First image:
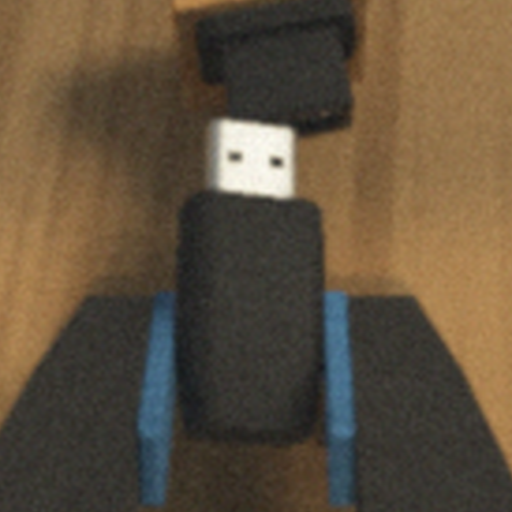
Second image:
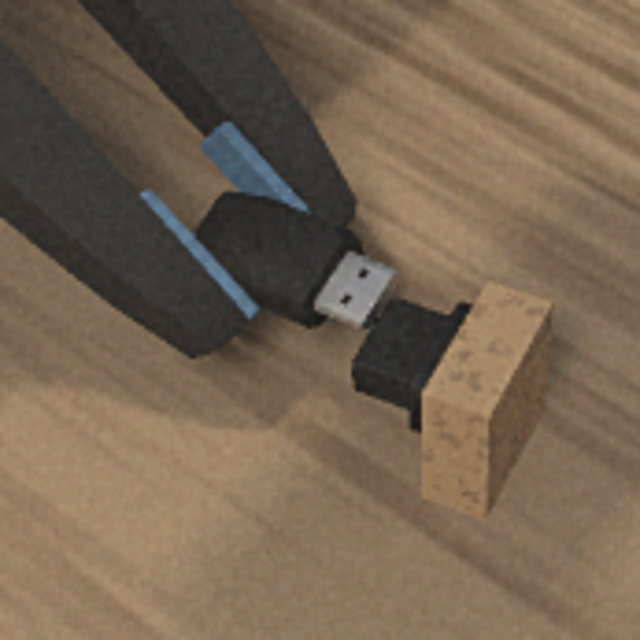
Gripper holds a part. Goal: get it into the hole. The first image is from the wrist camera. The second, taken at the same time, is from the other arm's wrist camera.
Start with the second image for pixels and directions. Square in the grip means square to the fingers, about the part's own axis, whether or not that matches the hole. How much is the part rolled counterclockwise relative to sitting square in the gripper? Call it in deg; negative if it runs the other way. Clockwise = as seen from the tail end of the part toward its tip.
-19
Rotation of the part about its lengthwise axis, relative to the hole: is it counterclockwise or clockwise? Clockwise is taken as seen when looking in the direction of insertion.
clockwise
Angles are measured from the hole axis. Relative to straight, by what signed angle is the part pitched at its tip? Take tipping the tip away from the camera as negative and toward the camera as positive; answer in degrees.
+13°
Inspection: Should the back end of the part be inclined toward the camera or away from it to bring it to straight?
The back end should be inclined 13° toward the camera.
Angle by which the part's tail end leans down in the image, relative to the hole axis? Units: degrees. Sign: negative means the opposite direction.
-4
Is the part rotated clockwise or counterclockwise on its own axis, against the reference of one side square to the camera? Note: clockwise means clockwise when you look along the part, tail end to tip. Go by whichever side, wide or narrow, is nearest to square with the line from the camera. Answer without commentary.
counterclockwise
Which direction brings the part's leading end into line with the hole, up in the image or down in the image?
down
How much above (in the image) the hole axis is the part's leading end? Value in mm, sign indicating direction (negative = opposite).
4.8
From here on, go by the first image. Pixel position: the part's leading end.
[251, 127]
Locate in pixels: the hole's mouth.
[295, 126]
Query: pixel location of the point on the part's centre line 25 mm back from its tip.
[248, 427]
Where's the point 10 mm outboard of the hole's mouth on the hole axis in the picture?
[317, 228]
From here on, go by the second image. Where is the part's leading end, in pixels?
[381, 301]
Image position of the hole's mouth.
[372, 342]
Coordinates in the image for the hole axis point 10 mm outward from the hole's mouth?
[294, 315]
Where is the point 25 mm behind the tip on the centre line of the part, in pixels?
[216, 230]
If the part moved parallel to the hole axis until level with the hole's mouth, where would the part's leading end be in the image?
[387, 303]
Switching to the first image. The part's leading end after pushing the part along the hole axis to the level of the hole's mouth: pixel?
[250, 120]
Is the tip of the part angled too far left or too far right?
Too far right
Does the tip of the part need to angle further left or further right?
Further left
